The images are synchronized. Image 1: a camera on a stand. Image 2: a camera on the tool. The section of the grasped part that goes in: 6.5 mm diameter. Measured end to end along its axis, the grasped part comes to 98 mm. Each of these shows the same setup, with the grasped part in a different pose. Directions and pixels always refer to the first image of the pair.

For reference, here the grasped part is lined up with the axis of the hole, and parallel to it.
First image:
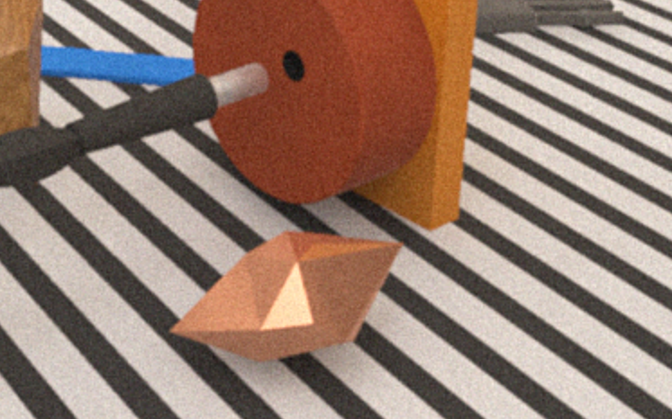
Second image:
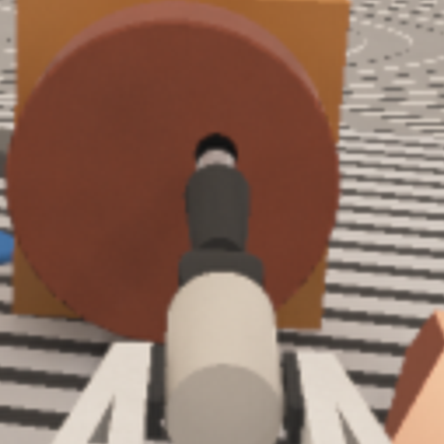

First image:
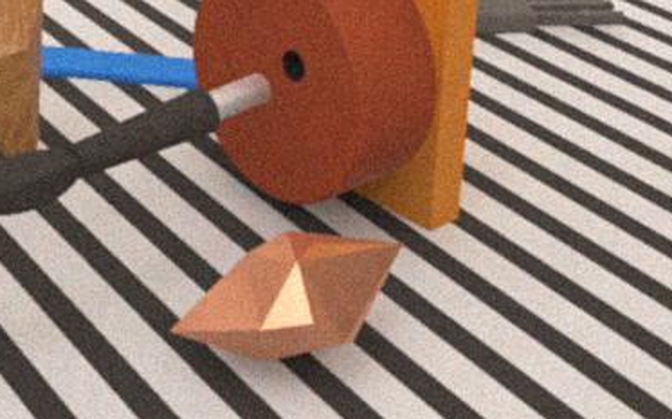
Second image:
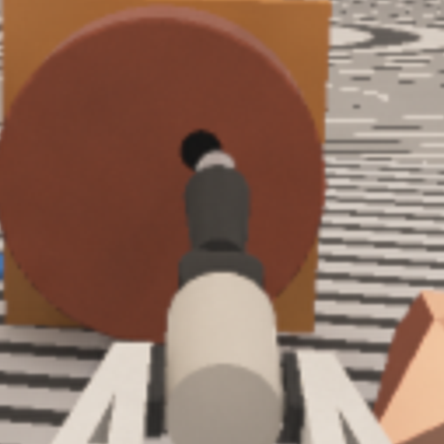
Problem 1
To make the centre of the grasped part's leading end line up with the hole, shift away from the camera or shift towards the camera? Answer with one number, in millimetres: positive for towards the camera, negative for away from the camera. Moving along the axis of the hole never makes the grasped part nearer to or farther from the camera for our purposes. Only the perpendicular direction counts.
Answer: -1.6

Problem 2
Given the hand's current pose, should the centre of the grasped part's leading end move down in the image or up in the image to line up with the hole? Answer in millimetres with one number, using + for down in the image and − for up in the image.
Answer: -2.2
